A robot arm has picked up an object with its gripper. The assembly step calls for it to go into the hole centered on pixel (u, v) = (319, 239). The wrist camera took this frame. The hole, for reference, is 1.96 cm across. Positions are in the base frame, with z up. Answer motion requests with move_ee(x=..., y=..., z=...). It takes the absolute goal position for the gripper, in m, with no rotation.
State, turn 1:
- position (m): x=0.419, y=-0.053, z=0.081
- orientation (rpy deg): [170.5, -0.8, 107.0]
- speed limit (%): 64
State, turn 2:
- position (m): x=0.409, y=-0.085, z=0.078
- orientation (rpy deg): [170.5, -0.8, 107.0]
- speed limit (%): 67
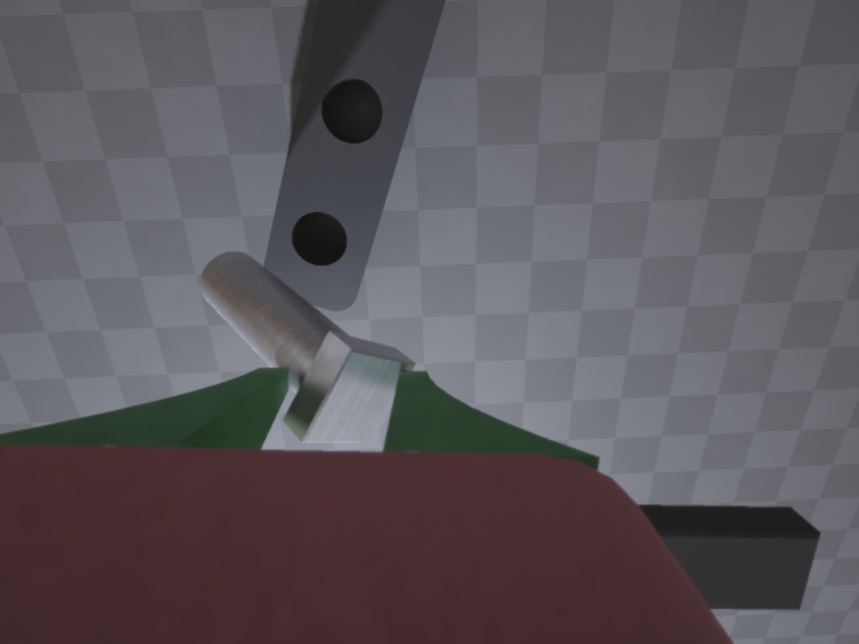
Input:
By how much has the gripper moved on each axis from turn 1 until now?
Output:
x=-0.010, y=-0.032, z=-0.003
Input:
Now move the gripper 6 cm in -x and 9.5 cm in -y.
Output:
move_ee(x=0.349, y=-0.180, z=0.078)
